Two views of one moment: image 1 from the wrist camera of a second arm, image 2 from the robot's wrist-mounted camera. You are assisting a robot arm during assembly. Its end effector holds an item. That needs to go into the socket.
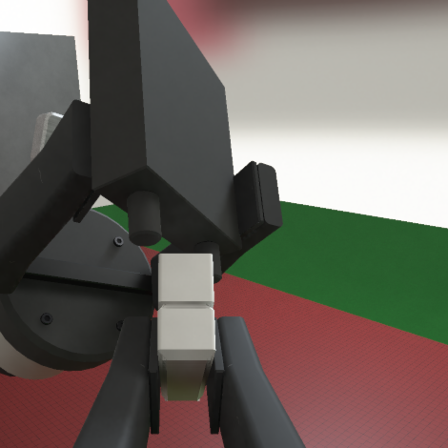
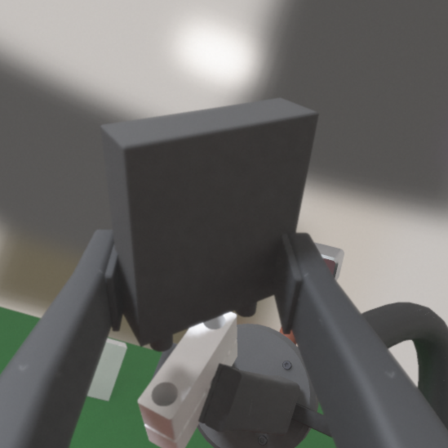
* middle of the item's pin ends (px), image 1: (180, 262)
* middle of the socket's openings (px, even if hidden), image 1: (183, 295)
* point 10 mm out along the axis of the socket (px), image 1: (183, 265)
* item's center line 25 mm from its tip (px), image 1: (175, 184)
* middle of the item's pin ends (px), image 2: (205, 326)
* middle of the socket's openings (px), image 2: (191, 354)
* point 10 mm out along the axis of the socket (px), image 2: (188, 336)
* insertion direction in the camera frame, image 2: [0.09, 0.80, 0.60]
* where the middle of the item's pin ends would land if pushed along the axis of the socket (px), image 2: (206, 336)
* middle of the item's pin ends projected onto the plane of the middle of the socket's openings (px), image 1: (180, 280)
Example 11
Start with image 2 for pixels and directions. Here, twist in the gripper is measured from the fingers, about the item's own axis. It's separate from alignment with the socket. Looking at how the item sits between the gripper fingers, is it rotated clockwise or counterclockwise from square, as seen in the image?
Counterclockwise
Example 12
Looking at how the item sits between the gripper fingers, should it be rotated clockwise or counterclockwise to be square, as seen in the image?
Clockwise
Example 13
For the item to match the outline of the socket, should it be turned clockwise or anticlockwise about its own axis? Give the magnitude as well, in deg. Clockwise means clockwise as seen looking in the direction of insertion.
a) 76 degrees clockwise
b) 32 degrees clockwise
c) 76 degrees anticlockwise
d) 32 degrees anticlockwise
d
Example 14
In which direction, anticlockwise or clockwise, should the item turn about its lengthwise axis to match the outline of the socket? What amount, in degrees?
anticlockwise, 32 degrees
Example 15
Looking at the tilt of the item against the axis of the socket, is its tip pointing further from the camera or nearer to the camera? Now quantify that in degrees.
nearer, 2 degrees
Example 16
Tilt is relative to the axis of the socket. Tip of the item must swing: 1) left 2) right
2
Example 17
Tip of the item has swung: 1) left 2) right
1
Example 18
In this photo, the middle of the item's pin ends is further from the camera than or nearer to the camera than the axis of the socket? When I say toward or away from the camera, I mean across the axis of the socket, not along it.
further
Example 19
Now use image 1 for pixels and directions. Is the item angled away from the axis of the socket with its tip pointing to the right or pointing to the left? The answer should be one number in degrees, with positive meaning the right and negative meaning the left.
3
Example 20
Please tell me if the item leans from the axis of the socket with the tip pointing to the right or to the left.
right
